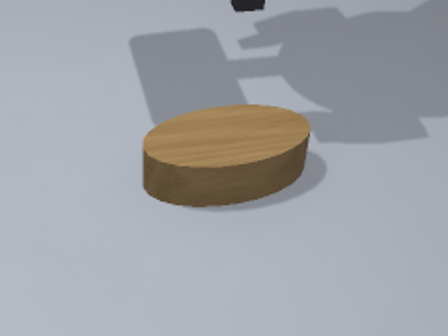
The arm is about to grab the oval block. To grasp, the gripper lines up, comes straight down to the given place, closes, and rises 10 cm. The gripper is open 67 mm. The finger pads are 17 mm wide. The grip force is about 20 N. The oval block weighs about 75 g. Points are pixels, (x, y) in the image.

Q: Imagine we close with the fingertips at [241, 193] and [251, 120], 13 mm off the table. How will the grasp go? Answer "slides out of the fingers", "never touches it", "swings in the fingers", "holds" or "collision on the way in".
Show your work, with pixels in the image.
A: Way in: clear.
The fingers overlap it by 18 mm from their tips.
Width at the pads: 57 mm
Once gripped, the pads press on it about 10° from head-on.
Weight: about 75 g
Center of mass: [226, 154], 12 mm horizontally from the middle of where it's gripped
The pads can hold that.
Answer: holds
